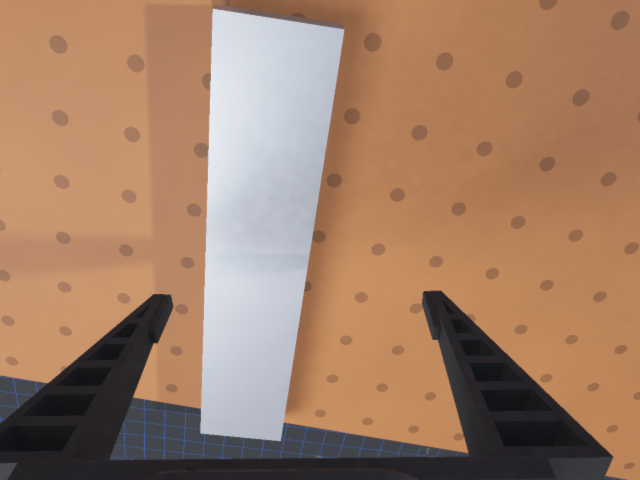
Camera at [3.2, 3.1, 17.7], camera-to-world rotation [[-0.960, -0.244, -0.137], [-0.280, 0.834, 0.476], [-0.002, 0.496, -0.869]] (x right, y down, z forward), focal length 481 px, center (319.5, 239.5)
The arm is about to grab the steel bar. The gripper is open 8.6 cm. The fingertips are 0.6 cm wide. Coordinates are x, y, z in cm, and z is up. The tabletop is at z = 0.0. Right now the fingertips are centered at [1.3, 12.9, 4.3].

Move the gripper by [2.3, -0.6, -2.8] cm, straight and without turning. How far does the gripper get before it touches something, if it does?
All the way
